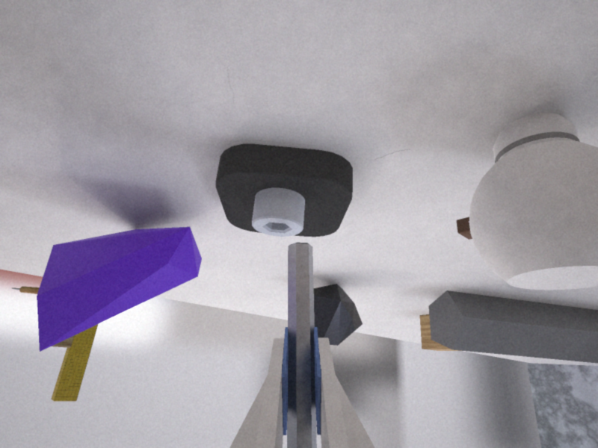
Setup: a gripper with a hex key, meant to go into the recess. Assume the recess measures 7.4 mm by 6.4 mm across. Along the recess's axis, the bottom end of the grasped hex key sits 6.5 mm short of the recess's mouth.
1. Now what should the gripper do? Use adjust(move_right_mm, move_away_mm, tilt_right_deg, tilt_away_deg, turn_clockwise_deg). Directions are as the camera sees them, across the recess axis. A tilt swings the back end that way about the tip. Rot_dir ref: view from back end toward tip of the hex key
adjust(-6.9, 5.4, -5, -3, -6)
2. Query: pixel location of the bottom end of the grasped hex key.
[300, 245]
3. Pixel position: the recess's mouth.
[277, 227]
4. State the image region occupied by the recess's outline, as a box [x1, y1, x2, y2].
[265, 223, 289, 232]
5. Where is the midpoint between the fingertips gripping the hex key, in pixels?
[301, 352]
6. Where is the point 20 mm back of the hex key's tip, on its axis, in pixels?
[301, 321]
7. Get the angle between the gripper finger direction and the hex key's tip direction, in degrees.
56°
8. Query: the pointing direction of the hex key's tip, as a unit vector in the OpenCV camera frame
[-0.01, -0.95, 0.32]
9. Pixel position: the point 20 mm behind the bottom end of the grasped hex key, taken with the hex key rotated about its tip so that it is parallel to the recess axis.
[295, 320]
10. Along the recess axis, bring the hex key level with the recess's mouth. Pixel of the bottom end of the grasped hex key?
[302, 222]
